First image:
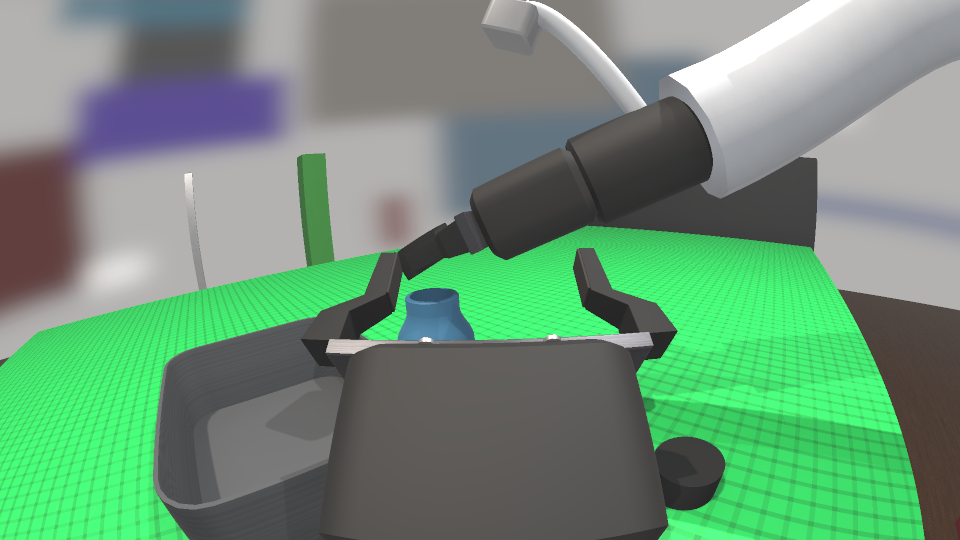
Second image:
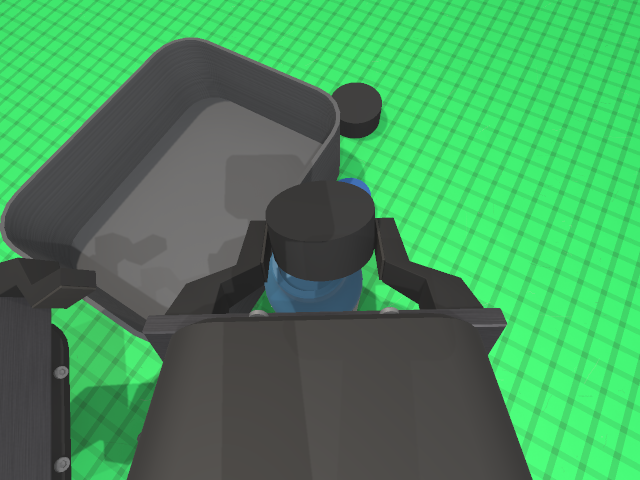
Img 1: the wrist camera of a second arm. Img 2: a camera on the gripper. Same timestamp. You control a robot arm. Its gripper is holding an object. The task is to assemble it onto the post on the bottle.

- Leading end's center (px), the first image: (434, 263)
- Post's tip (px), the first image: (431, 294)
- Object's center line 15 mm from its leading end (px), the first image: (421, 243)
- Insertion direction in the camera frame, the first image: [0.05, 0.97, 0.22]
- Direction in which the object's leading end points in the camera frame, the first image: [0.53, 0.84, 0.10]
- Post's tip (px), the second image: (309, 260)
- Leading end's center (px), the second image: (323, 246)
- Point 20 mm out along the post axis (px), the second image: (305, 243)
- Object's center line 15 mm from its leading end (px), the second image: (320, 214)
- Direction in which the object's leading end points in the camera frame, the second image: [0.08, 0.78, 0.62]
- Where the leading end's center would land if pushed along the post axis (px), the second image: (324, 261)
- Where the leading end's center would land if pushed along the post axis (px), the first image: (436, 291)

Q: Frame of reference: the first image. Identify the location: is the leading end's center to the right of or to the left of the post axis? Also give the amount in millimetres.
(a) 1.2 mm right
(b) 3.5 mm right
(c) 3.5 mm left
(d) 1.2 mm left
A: b

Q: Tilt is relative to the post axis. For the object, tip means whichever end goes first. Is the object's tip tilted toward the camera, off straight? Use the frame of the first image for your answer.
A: Yes.

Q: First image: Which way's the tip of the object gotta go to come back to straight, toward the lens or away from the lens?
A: Away

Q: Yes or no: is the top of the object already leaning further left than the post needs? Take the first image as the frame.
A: yes

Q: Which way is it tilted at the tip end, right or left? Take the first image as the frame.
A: right

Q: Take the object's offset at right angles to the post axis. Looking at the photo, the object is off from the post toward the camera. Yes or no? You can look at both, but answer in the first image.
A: No

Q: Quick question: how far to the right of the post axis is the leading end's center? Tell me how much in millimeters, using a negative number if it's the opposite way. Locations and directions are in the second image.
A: 6.7

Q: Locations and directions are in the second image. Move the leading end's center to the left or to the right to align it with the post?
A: Left
